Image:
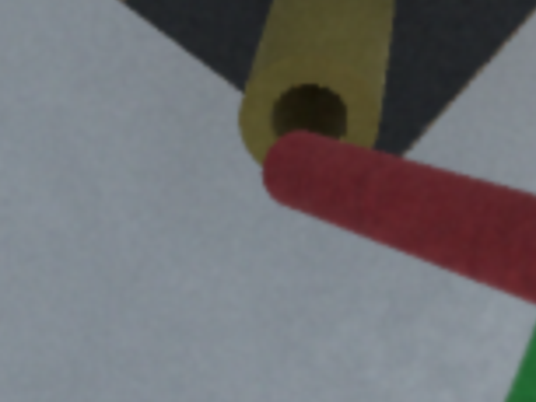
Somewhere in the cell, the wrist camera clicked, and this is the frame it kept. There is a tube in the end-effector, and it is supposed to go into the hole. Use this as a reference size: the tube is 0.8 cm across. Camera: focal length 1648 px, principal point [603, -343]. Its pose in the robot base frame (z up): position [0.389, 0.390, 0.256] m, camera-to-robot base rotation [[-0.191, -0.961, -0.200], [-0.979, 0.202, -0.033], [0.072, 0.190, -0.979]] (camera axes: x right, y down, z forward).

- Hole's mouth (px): [309, 119]
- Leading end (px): [297, 168]
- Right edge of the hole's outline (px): [346, 126]
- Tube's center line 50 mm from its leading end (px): [505, 237]
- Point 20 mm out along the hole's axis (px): [289, 208]
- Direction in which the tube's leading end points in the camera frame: [-0.50, 0.15, 0.85]
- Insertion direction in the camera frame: [-0.07, -0.19, 0.98]
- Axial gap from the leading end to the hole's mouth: 12.1 mm
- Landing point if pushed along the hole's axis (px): [308, 117]
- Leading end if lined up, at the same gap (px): [297, 171]

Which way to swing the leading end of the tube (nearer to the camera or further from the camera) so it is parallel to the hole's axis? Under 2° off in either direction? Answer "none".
Nearer

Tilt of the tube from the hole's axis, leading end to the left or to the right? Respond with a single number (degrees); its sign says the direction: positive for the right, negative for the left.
-21

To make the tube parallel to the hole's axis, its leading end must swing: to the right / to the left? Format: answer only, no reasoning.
Right

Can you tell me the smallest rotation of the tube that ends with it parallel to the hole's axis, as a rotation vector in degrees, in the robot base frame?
[-30, -13, 0]

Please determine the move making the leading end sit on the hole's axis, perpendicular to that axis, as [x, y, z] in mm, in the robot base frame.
[-0.3, 0.0, 0.0]
